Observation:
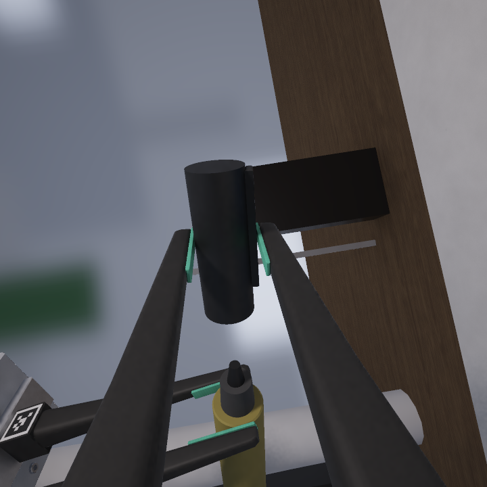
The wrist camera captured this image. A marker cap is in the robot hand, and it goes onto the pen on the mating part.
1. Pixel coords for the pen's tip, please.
(234, 364)

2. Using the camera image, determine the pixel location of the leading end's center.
(229, 308)

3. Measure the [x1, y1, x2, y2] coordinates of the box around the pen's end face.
[229, 360, 240, 369]

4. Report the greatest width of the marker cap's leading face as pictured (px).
50

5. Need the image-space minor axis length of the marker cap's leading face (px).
31

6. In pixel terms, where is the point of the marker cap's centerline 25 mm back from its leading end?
(223, 248)

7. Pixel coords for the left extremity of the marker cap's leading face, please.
(204, 311)

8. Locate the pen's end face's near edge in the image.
(235, 369)

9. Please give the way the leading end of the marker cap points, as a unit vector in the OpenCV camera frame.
[0.07, 0.91, 0.42]

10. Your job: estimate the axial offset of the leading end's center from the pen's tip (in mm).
21.2

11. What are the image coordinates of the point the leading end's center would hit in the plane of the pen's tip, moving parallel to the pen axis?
(233, 350)

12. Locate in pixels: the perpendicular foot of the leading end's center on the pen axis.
(230, 321)

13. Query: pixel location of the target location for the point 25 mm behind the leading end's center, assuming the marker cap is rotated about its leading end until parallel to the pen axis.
(224, 249)

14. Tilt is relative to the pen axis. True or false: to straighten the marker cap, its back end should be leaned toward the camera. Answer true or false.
true

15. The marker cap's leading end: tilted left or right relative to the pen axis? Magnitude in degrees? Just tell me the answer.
1° right

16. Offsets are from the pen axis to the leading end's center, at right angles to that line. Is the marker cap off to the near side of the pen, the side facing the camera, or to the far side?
far

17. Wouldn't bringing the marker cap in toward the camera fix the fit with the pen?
Yes
